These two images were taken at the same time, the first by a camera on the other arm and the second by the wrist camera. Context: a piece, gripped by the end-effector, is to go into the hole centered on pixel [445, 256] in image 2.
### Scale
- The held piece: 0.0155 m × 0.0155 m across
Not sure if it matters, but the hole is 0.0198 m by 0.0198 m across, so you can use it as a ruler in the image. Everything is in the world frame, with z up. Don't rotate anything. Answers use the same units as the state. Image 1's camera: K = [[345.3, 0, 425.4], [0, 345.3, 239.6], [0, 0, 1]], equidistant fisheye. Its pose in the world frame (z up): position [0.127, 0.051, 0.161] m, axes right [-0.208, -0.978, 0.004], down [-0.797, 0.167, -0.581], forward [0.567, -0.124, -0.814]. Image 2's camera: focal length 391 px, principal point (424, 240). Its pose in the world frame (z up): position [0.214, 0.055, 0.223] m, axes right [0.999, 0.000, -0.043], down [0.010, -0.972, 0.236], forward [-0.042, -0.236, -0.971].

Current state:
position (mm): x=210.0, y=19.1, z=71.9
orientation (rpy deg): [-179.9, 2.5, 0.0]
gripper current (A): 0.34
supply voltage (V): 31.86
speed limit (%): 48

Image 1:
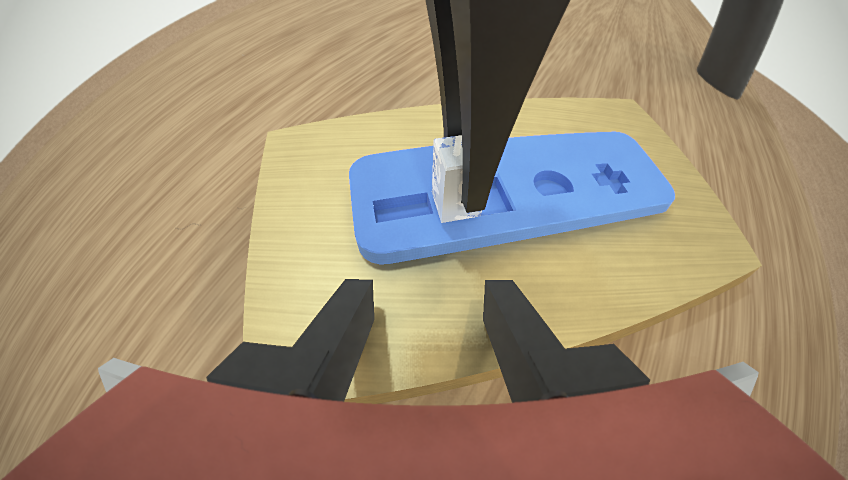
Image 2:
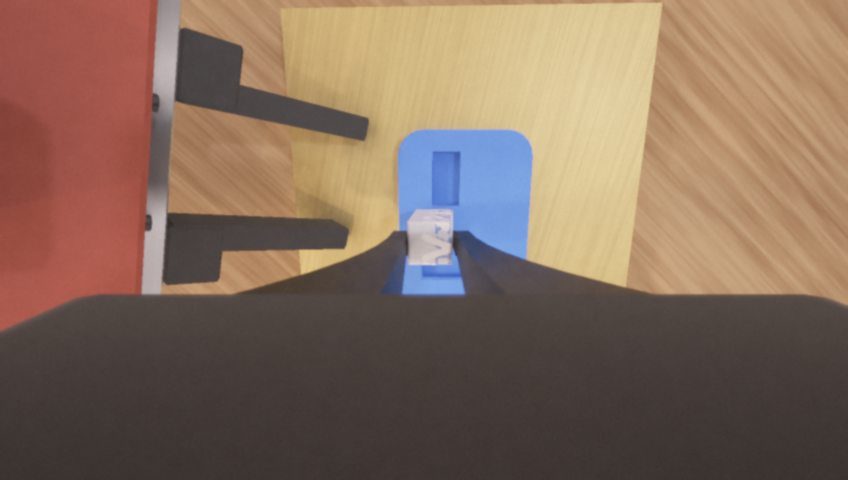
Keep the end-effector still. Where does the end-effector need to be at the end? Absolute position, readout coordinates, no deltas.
x=210.0, y=19.1, z=71.9
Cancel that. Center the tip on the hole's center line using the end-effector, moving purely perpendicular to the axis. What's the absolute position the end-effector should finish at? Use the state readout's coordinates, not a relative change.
x=214.5, y=5.9, z=71.9
